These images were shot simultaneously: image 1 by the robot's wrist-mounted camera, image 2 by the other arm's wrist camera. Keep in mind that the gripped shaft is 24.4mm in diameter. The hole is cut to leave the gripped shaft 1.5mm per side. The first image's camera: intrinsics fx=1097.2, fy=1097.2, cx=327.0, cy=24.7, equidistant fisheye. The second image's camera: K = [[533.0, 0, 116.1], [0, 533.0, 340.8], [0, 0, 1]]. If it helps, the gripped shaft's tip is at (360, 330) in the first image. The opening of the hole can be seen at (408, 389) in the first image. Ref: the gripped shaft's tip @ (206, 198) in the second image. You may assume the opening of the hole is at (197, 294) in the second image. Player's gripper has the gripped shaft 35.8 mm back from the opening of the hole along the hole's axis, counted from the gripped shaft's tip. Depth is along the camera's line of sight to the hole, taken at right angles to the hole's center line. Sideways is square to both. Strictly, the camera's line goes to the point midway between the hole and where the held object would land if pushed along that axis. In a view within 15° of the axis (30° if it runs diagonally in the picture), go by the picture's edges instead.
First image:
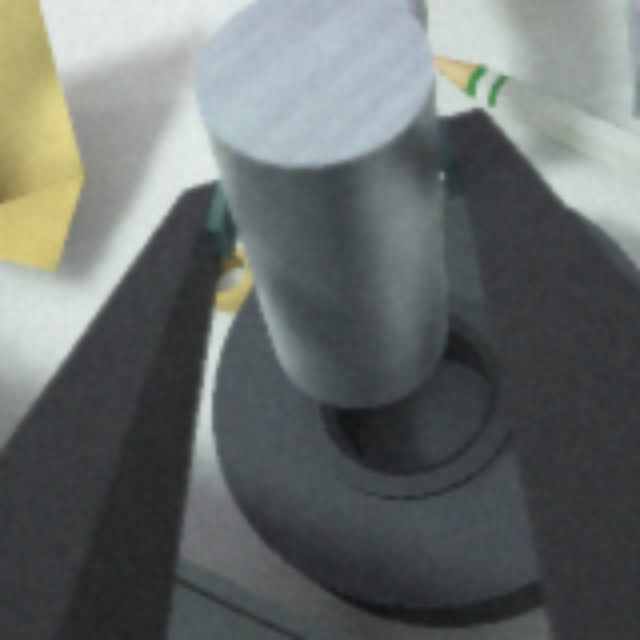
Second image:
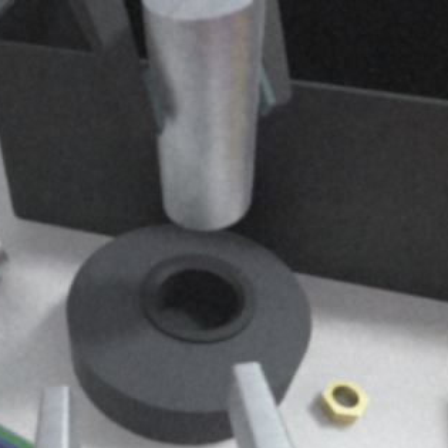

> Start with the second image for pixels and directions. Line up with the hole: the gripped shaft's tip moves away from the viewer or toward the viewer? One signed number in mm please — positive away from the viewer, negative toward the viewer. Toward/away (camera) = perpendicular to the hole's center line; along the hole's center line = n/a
-4.2
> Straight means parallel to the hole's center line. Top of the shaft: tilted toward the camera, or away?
Toward
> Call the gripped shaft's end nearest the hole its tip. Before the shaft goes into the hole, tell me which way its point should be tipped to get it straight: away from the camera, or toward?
Toward
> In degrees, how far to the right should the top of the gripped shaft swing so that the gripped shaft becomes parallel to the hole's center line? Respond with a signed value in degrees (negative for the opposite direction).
+8
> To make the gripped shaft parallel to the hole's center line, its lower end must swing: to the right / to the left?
Left
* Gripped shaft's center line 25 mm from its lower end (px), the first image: (343, 235)
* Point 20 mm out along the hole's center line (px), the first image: (381, 343)
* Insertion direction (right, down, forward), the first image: [0.27, 0.63, 0.73]
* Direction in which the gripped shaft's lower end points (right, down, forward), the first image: [0.11, 0.69, 0.72]
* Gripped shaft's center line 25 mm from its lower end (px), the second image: (205, 122)
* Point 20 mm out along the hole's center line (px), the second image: (205, 250)
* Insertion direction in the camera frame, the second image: [0.00, 0.60, 0.80]
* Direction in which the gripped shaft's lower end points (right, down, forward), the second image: [0.15, 0.53, 0.84]
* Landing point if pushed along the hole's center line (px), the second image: (192, 284)
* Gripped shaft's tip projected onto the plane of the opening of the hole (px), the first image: (412, 414)
